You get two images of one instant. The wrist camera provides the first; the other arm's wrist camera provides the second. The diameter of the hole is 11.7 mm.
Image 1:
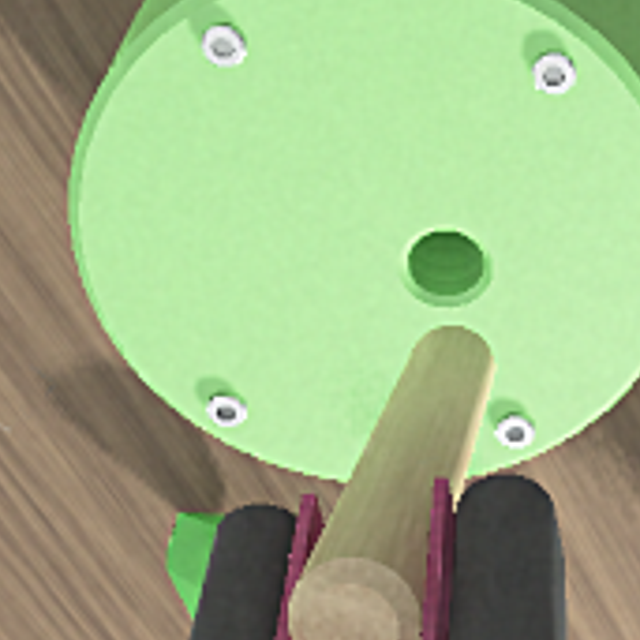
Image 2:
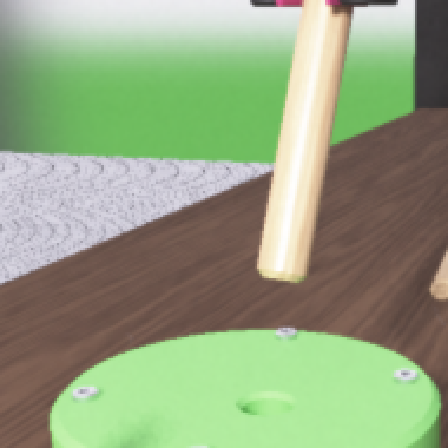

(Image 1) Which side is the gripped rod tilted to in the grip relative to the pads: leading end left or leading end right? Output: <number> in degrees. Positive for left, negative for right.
0

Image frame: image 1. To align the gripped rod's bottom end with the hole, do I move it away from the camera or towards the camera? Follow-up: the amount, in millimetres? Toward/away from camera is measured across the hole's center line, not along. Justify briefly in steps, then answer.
Image 1: leading end at (453, 363), hole at (445, 267)
Image 2: leading end at (281, 279), hole at (266, 403)
Let g be the gap along the axis, d the offset away from image 1's camera, and s the offset to the right in image 1
s ≈ 2.2 mm
In image 1 it looks 12.6 mm out along the axis: 0.52 g + 0.85 d - 0.01 s = 12.6
In image 2 it looks 27.4 mm out along the axis: 0.92 g - 0.24 d - 0.31 s = 27.4
Solving: g = 29.7 mm, d = -3.3 mm
So: 3.3 mm away

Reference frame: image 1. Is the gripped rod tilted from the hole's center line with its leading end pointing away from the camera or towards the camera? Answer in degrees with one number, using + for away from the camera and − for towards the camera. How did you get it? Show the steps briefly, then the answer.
If it were straight, the gripped rod would be seen about 35° from end-on
It's seen about 16° from end-on
Its rear end leans 35 - 16 = 19° towards the camera, so its leading end points away from the camera
So: 19

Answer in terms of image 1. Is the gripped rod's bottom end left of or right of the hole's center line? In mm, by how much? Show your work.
Leading end at (453, 363), hole at (445, 267)
Gap along the axis ≈ 29.6 mm
Pushed straight in, it lands at (461, 249)
Its miss has a component of 14.6 px right
Scale that way ≈ 6.73 px/mm
Offset = 14.6 / 6.73 = 2.2 mm
So: 2.2 mm right

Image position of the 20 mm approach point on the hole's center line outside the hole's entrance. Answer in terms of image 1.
(438, 342)

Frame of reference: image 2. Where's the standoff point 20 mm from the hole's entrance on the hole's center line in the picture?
(264, 321)

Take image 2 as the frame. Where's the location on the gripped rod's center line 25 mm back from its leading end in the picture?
(300, 169)

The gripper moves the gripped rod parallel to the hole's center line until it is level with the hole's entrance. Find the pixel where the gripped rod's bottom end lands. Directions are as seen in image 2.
(284, 401)
